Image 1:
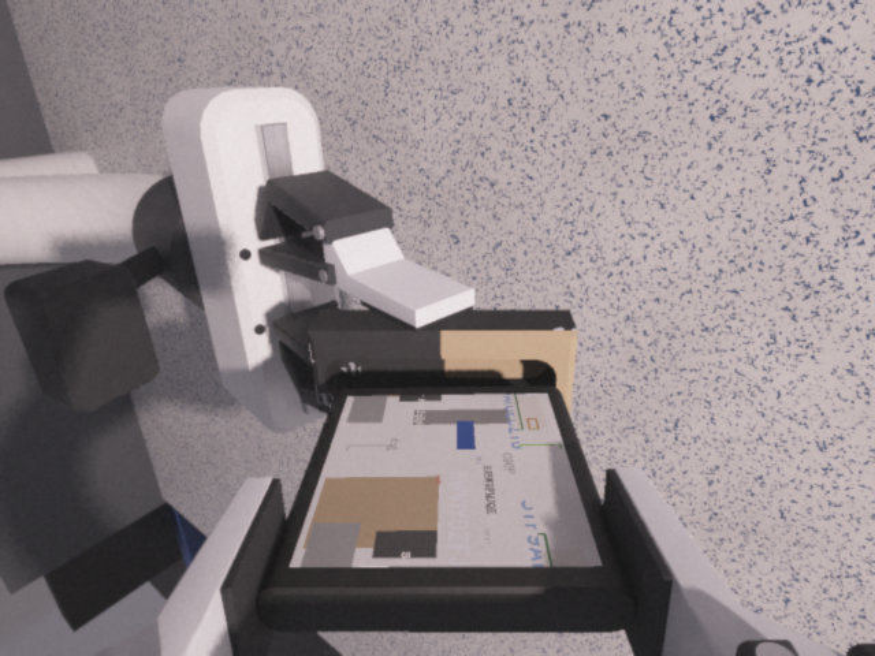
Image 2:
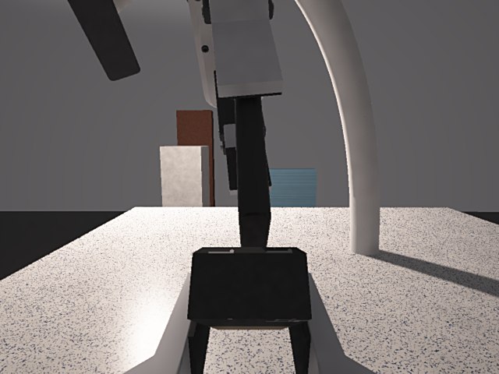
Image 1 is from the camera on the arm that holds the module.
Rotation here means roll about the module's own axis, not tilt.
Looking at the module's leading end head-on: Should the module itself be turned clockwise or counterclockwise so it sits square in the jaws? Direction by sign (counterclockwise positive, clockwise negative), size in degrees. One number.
0
